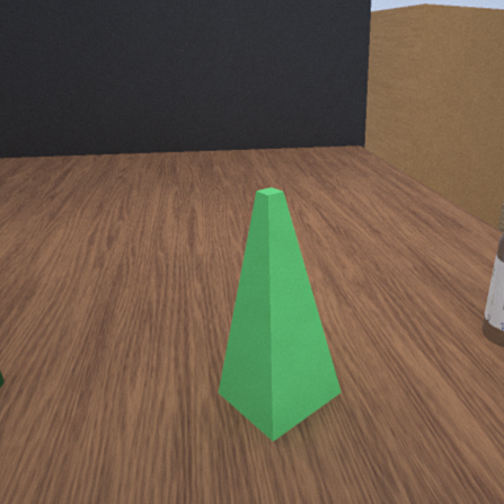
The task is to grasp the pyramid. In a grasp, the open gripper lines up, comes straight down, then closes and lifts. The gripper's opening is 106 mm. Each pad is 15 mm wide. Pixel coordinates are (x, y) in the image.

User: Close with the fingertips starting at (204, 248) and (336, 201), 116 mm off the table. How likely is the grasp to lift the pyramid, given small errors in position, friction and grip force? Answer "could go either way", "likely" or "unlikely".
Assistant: likely
